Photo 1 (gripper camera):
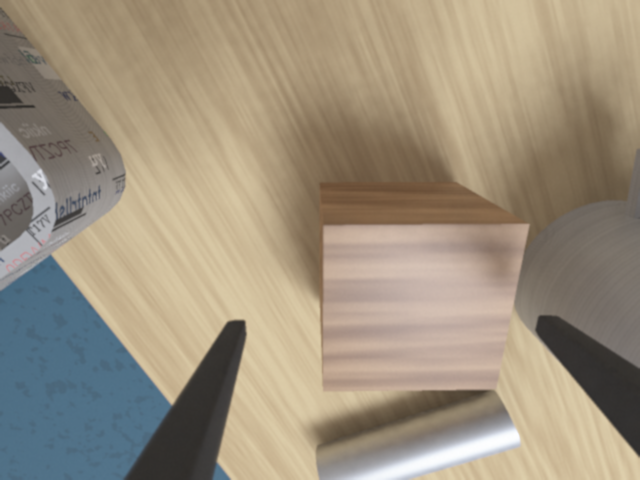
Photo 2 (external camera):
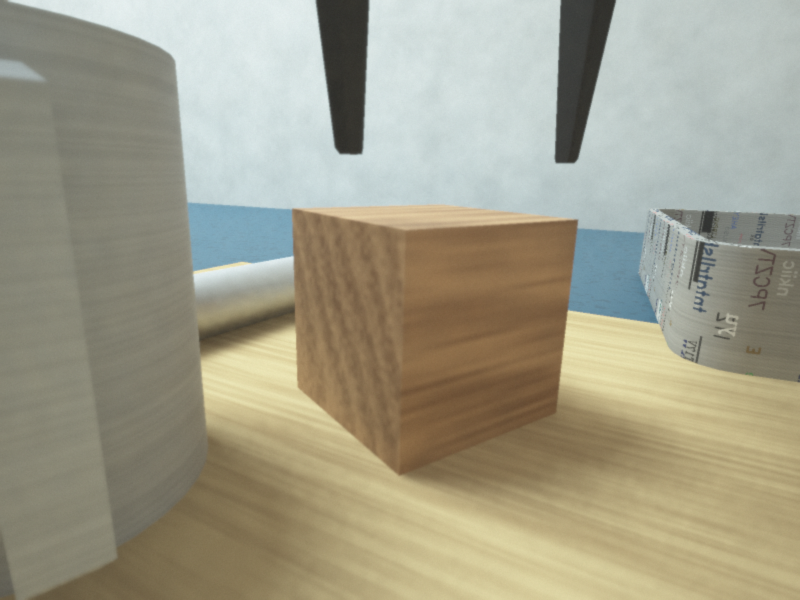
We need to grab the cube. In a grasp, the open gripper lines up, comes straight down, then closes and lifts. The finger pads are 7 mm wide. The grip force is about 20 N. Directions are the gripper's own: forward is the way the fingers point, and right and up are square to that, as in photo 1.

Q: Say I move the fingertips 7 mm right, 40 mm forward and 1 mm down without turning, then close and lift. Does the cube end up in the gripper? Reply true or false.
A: true
